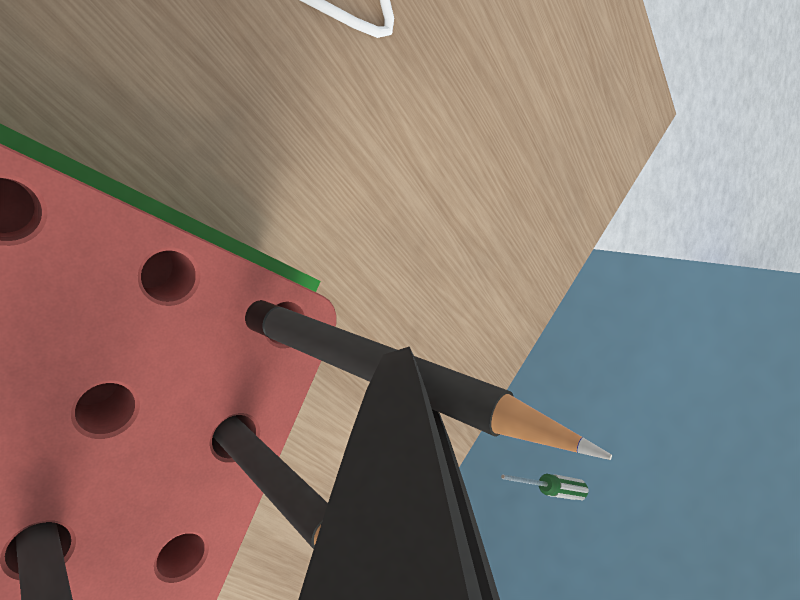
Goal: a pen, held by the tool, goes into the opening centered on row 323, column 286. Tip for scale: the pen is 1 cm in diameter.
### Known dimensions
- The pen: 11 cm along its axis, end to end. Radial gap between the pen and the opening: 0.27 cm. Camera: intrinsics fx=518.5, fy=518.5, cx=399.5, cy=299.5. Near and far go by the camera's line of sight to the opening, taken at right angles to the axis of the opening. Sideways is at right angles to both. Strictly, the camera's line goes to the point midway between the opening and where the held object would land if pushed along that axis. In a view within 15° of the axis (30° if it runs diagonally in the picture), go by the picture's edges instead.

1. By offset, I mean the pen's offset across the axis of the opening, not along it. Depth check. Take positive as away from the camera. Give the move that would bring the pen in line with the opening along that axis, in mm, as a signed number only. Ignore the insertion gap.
+15.4
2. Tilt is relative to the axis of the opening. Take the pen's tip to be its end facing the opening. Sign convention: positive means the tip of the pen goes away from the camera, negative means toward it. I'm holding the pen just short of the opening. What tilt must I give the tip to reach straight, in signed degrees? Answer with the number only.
12
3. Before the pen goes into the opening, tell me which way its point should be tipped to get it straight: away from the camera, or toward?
Away
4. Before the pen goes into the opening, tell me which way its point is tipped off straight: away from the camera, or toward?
Toward
